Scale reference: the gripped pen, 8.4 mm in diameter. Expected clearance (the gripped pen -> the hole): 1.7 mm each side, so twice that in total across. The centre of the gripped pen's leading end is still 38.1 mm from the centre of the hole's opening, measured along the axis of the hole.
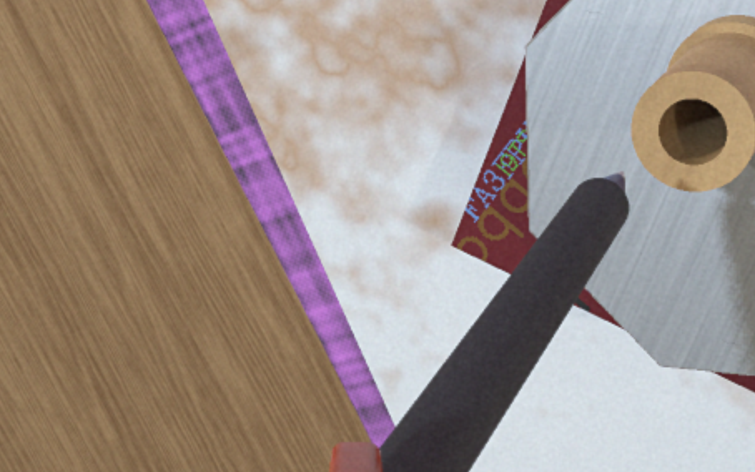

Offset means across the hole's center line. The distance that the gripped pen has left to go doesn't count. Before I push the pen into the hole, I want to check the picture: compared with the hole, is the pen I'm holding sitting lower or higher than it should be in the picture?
higher

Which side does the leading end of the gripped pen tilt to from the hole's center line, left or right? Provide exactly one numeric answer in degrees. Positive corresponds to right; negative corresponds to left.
-1.3

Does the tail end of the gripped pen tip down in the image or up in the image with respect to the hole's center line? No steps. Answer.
Down
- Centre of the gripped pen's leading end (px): [621, 173]
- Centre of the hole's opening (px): [692, 132]
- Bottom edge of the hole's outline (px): [690, 165]
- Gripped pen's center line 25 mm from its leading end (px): [584, 228]
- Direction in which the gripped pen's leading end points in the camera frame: [0.36, -0.30, 0.89]
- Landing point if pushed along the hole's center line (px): [671, 119]
